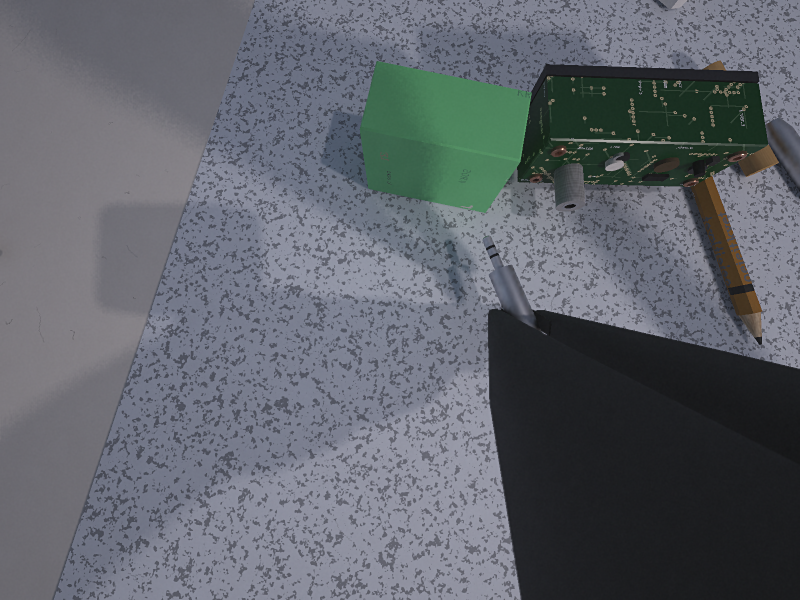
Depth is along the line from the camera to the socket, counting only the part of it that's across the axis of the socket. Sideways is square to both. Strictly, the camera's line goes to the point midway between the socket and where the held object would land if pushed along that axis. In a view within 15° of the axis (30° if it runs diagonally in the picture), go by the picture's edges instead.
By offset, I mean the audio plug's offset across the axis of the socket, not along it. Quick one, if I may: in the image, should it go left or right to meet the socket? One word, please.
right
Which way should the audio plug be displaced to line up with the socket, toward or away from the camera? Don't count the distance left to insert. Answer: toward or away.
away
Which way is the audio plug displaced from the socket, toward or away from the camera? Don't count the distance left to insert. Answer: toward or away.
toward
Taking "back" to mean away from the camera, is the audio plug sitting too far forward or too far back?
too far forward
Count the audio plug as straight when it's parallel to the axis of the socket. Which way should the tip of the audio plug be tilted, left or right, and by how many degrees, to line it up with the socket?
Right, 20.2 degrees
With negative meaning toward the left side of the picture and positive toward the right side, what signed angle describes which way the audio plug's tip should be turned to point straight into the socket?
+20.2°
